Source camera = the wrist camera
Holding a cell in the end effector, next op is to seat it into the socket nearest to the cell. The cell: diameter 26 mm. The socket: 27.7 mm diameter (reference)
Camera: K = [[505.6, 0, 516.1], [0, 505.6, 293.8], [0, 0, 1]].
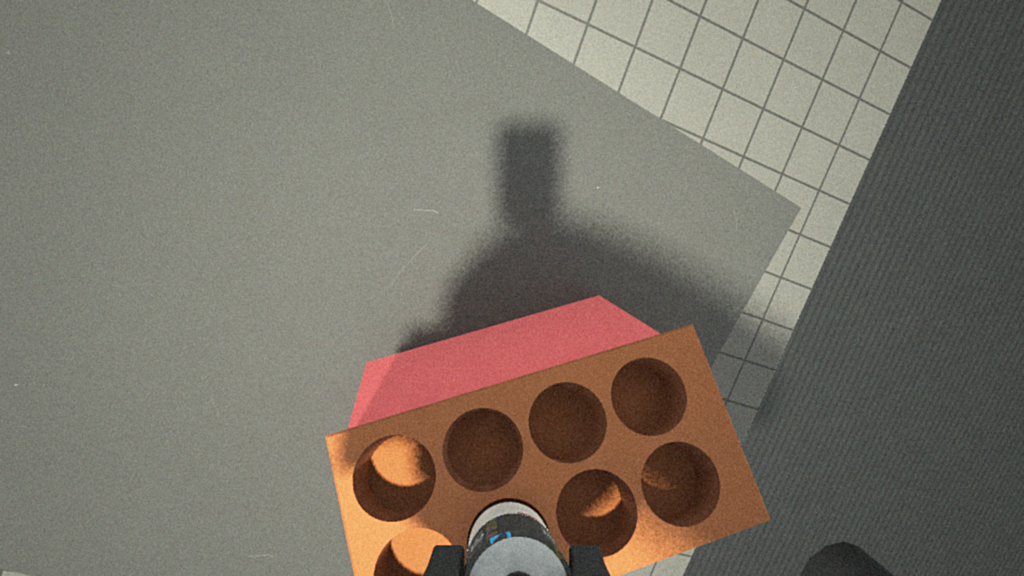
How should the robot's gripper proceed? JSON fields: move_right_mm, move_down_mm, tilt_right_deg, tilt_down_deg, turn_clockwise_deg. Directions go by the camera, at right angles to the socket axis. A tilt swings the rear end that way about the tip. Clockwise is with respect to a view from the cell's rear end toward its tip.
{"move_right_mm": 0.1, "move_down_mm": 0.0, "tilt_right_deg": 0, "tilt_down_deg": 0, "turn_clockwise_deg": 0}
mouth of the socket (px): (509, 542)
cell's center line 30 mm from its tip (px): (513, 569)
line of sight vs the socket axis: 11.3°
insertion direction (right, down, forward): [-0.05, 0.26, 0.96]
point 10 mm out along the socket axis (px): (510, 549)
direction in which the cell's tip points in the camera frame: [-0.05, 0.26, 0.96]
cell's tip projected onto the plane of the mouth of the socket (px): (508, 543)
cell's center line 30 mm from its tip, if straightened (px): (513, 569)
